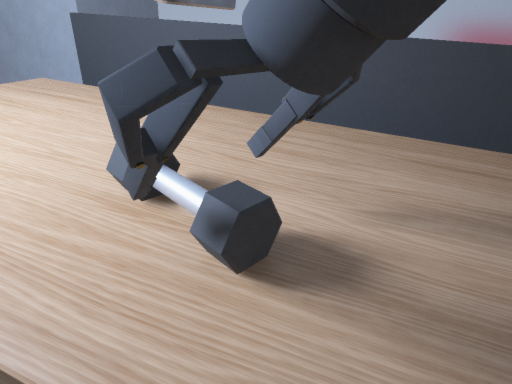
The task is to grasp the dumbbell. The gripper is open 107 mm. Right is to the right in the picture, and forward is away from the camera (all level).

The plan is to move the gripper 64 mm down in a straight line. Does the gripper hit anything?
Yes
